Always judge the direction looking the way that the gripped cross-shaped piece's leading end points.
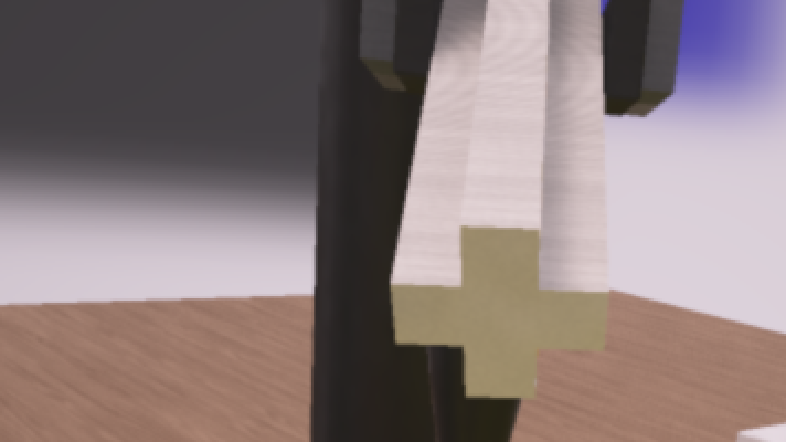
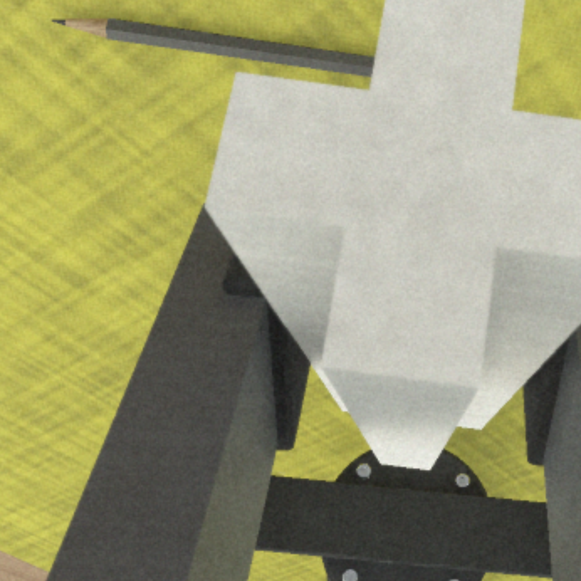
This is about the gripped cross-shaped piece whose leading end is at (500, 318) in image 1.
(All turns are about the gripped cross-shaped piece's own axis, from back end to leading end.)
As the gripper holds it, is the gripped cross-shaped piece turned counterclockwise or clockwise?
clockwise
